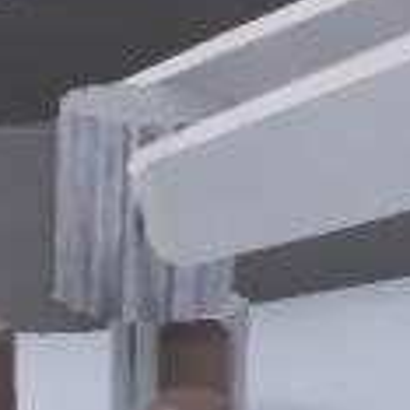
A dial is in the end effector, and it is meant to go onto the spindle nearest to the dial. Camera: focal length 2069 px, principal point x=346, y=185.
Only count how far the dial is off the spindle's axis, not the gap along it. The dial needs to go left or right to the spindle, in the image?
Right

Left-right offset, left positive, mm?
5.9 mm

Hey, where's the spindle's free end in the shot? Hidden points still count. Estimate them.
x=193, y=327

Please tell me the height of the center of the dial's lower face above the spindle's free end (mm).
2.8

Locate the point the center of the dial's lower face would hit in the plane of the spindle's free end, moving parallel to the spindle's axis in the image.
x=143, y=316

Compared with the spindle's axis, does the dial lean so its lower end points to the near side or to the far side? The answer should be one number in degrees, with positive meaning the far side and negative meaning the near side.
2

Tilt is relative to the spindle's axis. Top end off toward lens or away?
toward

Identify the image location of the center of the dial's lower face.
x=143, y=294

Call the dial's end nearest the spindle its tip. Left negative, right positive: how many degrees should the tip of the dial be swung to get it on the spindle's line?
2°

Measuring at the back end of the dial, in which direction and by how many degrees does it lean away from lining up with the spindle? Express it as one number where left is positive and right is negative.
-2°

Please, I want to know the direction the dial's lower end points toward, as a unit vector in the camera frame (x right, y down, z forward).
[-0.07, 0.96, 0.27]

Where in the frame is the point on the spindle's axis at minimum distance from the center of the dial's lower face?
x=194, y=304

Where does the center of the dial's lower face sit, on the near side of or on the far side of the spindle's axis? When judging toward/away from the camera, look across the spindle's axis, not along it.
Far side
